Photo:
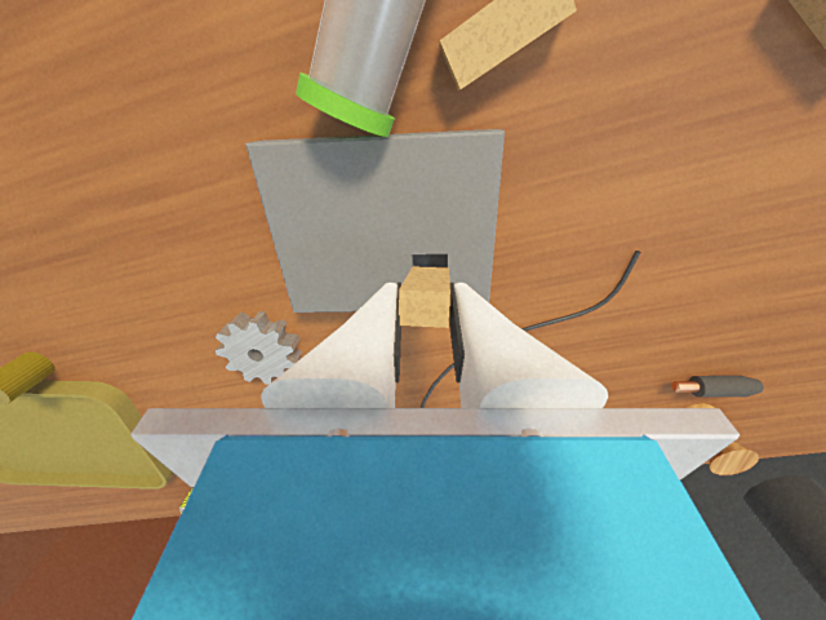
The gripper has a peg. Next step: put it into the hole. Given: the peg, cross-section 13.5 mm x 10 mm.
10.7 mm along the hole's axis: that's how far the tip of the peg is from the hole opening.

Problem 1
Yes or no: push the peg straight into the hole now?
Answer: No. Tilt the peg's back end 3° right and 14° to the far side, pivoting on its tip. Twist it 3° counterclockwise, as seen from its back end. Shift the peg 0.9 mm to the near side. Then slide it straight in.
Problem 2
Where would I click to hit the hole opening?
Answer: (429, 266)
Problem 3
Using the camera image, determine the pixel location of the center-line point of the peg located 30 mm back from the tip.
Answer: (425, 303)
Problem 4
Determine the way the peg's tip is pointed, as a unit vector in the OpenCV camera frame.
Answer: [0.10, -0.30, 0.95]
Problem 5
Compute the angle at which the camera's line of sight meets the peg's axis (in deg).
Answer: 13°
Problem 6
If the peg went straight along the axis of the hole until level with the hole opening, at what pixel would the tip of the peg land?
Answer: (429, 268)
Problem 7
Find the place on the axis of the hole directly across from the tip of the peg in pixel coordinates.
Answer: (429, 278)
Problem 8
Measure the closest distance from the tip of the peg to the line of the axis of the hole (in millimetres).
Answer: 0.9 mm
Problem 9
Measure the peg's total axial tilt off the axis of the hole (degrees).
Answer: 15°
